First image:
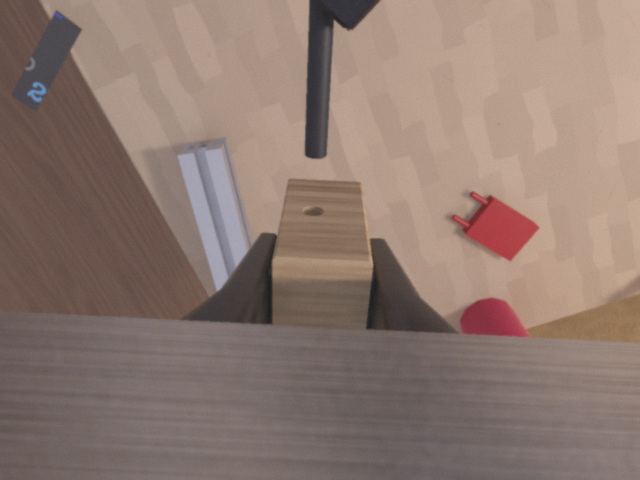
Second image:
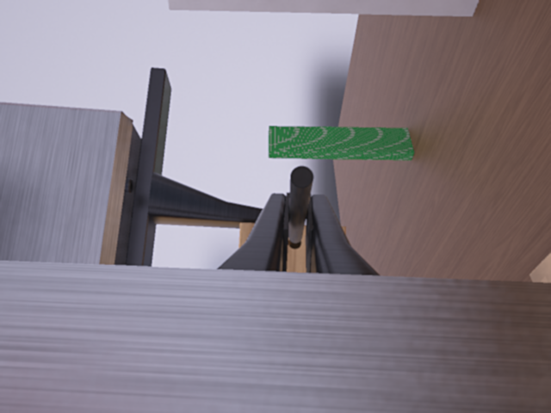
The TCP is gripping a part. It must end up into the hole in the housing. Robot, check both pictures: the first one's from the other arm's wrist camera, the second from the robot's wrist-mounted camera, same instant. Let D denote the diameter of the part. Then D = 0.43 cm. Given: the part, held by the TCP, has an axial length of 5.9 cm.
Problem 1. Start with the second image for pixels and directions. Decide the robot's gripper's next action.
It's lined up and straight, so slide it straight in.
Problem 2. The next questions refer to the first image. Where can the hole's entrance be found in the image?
(313, 211)
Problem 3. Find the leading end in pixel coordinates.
(315, 155)
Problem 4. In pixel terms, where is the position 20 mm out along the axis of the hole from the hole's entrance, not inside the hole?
(317, 113)
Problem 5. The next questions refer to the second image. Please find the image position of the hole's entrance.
(294, 242)
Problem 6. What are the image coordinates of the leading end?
(295, 236)
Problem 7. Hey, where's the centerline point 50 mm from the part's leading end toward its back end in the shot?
(300, 190)
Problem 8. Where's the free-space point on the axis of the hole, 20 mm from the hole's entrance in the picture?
(295, 231)
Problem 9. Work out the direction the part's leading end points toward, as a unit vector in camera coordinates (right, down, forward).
[0.02, 0.25, 0.97]
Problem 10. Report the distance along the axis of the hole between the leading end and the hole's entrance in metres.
0.012 m
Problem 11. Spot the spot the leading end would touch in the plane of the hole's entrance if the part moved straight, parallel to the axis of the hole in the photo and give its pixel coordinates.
(295, 242)
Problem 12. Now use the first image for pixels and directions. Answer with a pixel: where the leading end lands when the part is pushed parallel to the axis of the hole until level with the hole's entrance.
(313, 211)
